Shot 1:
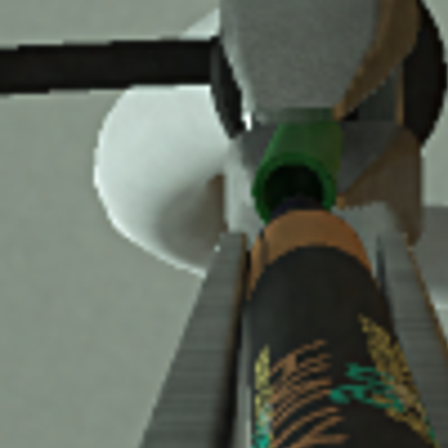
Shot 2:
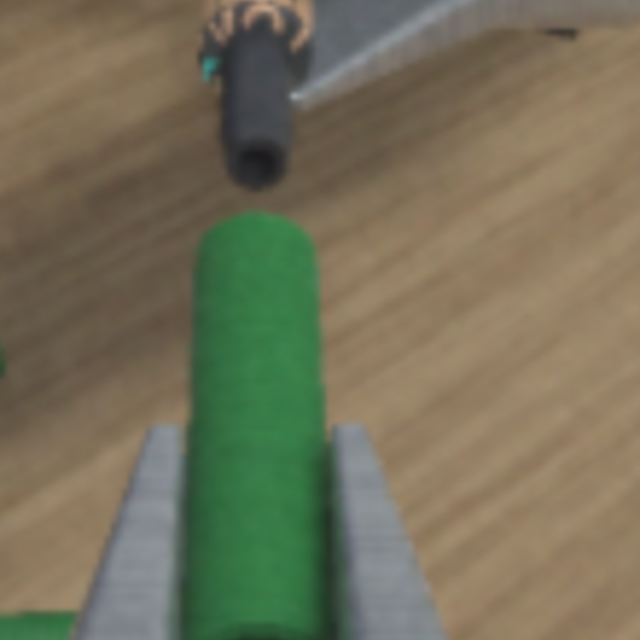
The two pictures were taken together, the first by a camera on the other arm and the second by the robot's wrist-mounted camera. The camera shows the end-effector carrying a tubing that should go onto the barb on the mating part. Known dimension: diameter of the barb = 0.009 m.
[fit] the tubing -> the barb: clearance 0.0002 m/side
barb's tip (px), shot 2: [256, 164]
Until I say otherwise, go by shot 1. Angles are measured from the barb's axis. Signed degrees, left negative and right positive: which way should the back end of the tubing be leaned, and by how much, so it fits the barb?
-5°
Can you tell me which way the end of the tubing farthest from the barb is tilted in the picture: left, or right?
Right
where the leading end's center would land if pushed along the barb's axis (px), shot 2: [255, 163]
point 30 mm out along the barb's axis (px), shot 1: [291, 180]
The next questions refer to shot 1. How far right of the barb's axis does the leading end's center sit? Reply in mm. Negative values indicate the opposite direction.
0
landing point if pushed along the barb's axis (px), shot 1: [298, 219]
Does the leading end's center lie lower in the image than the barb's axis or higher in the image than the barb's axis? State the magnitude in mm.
0 mm
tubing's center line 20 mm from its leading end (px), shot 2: [256, 400]
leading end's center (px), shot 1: [293, 193]
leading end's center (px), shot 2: [256, 259]
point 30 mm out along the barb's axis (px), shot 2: [258, 329]
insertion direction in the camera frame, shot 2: [-0.01, -0.47, 0.88]
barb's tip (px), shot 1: [298, 221]
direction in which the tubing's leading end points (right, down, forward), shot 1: [-0.04, 0.03, -1.00]
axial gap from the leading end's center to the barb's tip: 18 mm
